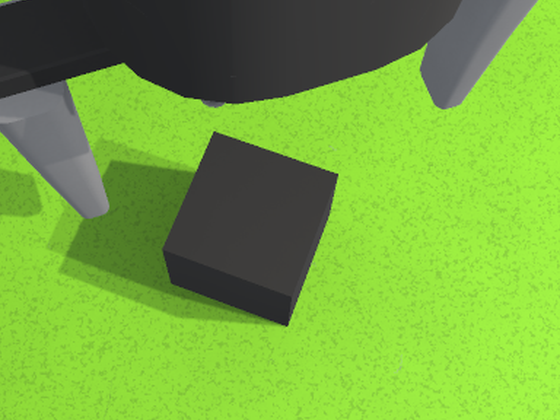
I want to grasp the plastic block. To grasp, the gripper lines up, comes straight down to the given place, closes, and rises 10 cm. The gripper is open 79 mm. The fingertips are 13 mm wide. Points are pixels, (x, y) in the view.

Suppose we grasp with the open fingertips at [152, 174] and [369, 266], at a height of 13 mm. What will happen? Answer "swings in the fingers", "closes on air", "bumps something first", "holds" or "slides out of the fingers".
holds
